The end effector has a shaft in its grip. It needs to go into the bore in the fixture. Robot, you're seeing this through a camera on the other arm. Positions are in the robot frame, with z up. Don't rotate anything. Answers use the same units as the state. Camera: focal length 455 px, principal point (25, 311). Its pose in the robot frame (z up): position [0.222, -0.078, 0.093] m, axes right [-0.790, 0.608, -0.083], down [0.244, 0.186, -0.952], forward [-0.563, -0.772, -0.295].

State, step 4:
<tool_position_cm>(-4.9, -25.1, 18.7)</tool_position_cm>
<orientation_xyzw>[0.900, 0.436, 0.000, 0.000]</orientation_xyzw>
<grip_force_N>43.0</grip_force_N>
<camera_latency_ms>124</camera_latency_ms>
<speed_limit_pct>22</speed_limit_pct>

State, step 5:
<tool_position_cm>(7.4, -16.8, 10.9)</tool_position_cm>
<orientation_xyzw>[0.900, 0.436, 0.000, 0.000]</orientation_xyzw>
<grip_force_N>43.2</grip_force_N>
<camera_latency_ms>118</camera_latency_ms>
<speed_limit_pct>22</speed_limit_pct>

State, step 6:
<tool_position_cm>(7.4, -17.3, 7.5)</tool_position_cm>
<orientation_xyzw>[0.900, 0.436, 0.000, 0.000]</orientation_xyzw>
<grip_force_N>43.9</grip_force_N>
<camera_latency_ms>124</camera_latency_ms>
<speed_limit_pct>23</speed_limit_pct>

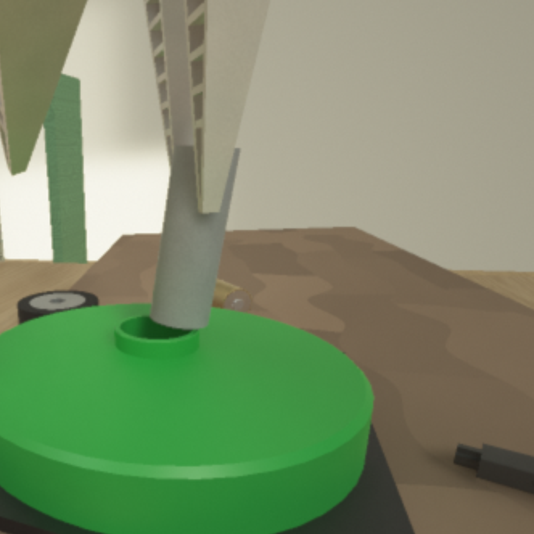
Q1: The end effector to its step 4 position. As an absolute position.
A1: (-4.9, -25.1, 18.7)
